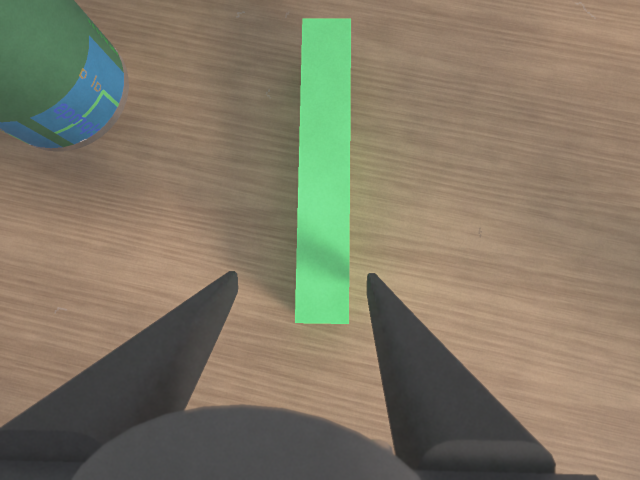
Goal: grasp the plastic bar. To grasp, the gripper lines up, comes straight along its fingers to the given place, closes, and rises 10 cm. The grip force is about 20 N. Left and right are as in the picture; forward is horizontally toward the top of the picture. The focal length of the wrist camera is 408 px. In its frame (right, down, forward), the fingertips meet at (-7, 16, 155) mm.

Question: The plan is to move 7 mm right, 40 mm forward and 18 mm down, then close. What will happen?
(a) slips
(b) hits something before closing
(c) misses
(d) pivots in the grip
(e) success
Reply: e

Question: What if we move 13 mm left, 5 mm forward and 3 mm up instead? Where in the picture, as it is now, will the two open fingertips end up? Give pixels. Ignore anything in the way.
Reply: (201, 266) and (331, 268)

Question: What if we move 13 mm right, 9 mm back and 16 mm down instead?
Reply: (277, 303) and (395, 305)

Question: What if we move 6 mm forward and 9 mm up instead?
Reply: (232, 264) and (368, 266)

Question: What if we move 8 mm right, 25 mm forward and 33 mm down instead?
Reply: (272, 230) and (377, 231)

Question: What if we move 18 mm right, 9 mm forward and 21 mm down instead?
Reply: (291, 262) and (404, 263)

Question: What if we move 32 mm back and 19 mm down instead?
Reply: (245, 361) and (363, 363)

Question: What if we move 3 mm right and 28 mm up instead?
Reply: (227, 278) and (384, 280)

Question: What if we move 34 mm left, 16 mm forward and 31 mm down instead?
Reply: (180, 249) and (286, 250)
